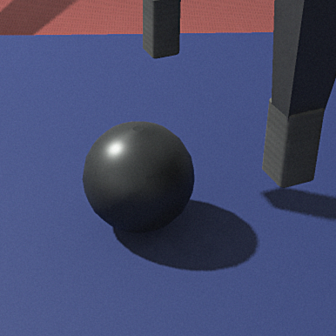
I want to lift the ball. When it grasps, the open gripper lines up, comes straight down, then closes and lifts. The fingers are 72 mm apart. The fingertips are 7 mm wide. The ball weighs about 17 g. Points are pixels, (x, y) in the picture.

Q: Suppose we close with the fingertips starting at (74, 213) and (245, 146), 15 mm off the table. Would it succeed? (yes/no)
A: yes
